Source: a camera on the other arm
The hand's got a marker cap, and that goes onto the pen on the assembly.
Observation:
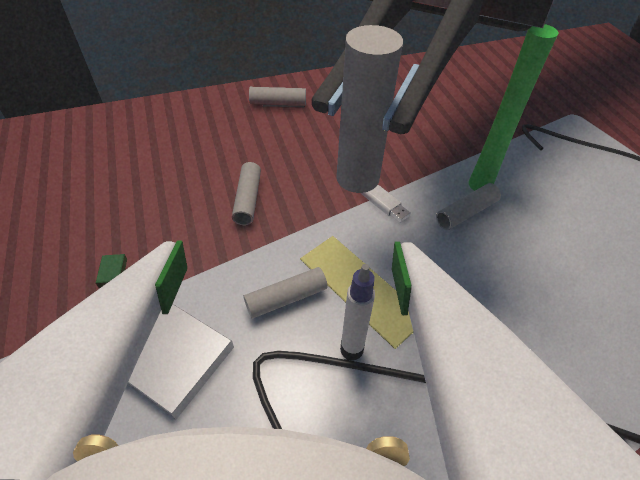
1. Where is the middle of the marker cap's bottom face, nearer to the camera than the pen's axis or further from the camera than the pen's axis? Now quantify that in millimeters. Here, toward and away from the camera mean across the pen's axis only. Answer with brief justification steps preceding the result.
Lower end at (357, 178), pen at (365, 266)
Gap along the axis ≈ 63.2 mm
Pushed straight on, it lands at (347, 268)
Its miss has a component of 3.7 px nearer to the camera
Scale that way ≈ 1.59 px/mm
Offset = 3.7 / 1.59 = 2.3 mm
Final answer: 2.3 mm nearer
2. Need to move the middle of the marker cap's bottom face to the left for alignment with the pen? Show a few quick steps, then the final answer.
Lower end at (357, 178), pen at (365, 266)
Gap along the axis ≈ 63.2 mm
Pushed straight on, it lands at (347, 268)
Its miss has a component of 17.5 px to the left
Scale that way ≈ 1.96 px/mm
Offset = 17.5 / 1.96 = 8.9 mm
Final answer: no
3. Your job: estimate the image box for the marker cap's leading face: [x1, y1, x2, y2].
[336, 163, 379, 193]
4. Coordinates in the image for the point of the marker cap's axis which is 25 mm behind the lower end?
(363, 127)
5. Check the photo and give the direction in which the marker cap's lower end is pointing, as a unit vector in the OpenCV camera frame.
[-0.02, 0.62, 0.78]
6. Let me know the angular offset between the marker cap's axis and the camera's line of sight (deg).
46
